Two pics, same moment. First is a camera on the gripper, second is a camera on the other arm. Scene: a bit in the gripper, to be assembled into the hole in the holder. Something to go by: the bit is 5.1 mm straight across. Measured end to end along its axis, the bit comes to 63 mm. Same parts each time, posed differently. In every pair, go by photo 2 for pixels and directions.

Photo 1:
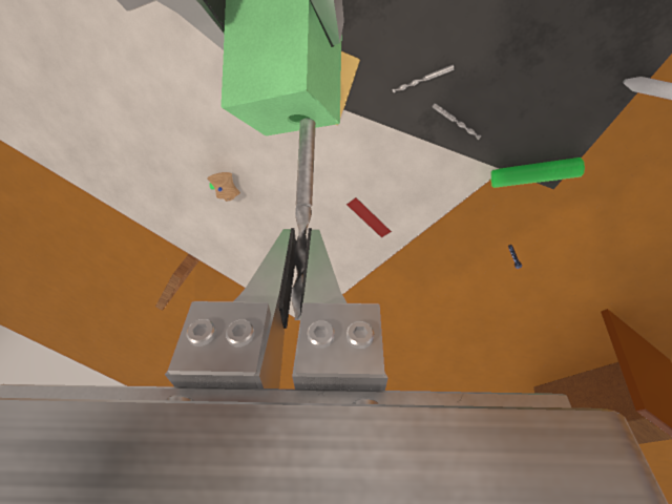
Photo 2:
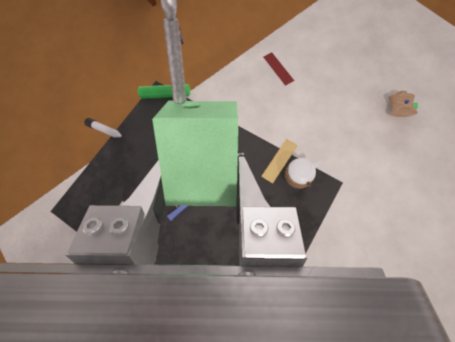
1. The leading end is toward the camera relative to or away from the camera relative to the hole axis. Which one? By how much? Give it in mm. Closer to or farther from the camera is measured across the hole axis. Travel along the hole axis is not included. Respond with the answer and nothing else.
Toward, 0.8 mm
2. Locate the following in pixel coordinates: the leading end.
[180, 102]
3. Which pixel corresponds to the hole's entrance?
[191, 105]
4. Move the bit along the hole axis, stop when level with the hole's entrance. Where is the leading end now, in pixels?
[180, 106]
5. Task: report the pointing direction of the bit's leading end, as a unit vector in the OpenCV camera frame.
[0.01, 0.84, 0.54]

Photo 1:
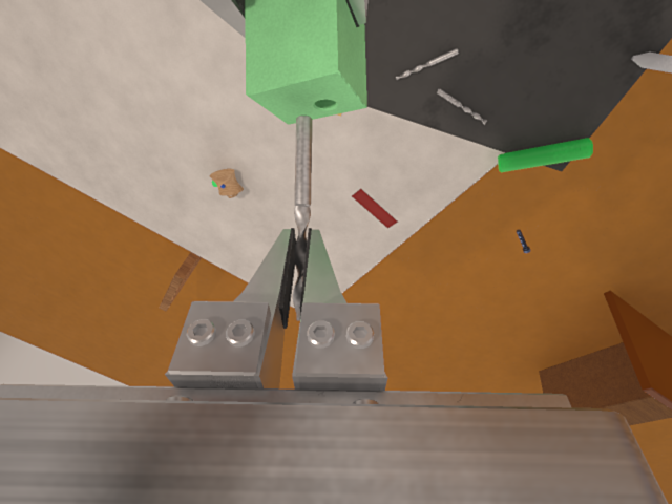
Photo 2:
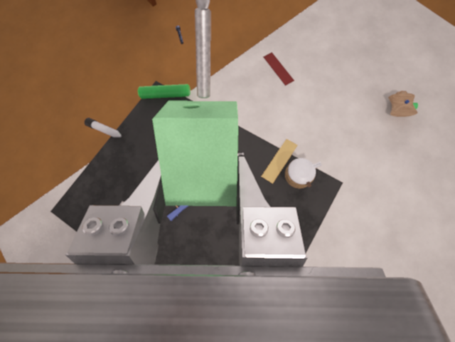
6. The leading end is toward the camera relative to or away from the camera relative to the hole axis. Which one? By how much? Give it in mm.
Toward, 4.6 mm
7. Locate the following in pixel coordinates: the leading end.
[203, 96]
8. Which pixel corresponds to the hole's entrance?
[191, 105]
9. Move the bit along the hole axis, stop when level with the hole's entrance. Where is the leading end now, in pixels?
[204, 108]
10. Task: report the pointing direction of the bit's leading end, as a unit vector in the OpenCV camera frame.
[-0.04, 0.86, 0.51]

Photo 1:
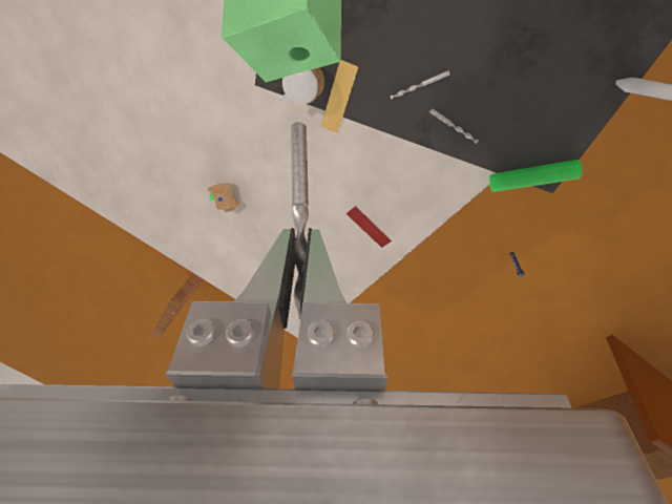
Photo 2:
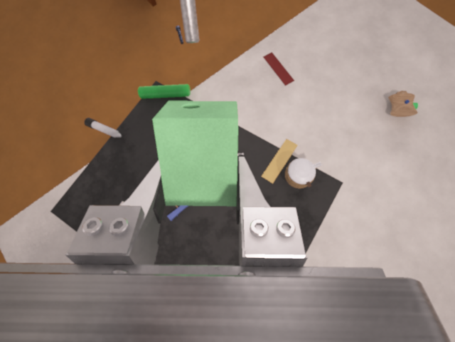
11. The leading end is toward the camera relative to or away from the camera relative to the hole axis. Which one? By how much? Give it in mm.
Away, 3.4 mm
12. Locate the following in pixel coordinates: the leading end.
[192, 42]
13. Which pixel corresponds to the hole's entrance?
[191, 105]
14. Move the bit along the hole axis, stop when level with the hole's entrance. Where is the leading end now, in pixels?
[196, 103]
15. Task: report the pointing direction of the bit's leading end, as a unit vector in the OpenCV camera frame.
[0.07, 0.86, 0.51]

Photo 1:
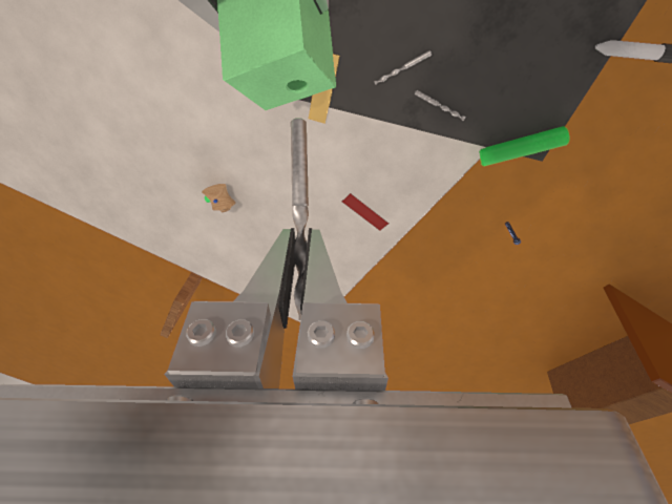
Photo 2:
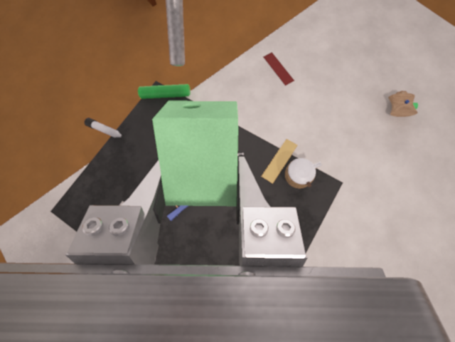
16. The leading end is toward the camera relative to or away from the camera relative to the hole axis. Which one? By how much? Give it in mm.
Toward, 6.2 mm
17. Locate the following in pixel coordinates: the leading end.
[177, 65]
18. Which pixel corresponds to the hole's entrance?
[191, 105]
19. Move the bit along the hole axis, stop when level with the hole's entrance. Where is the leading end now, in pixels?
[181, 110]
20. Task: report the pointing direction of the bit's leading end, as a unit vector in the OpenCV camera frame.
[-0.05, 0.85, 0.53]

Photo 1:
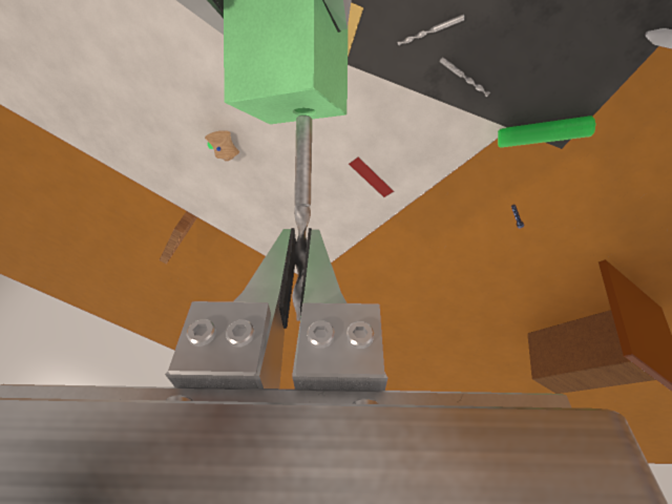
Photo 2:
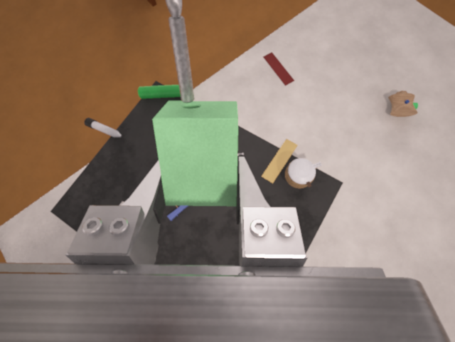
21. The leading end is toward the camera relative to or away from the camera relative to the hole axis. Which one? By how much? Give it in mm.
Toward, 1.8 mm
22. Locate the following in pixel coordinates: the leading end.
[188, 100]
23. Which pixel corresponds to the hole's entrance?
[191, 105]
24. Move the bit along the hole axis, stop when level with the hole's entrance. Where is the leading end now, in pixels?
[188, 107]
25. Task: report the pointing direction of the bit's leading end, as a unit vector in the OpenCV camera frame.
[0.04, 0.81, 0.58]

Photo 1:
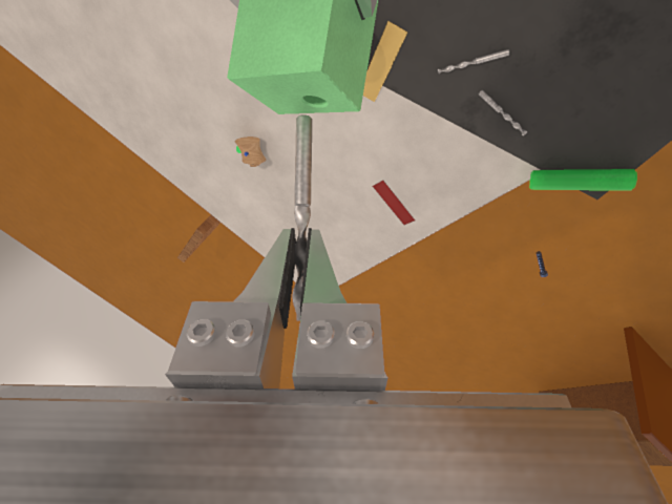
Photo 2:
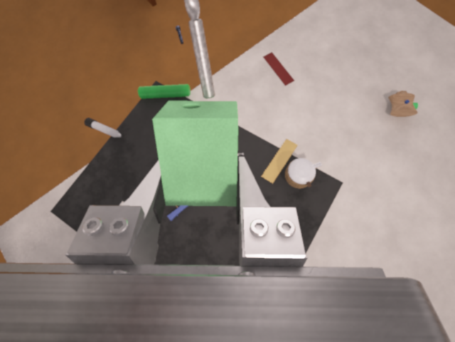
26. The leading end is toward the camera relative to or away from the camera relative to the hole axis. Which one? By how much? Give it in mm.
Away, 5.3 mm
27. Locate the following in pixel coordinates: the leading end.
[209, 97]
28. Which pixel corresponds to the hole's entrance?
[191, 105]
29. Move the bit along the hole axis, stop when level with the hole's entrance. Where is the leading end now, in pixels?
[209, 101]
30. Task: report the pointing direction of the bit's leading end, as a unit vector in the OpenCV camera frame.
[0.15, 0.87, 0.47]
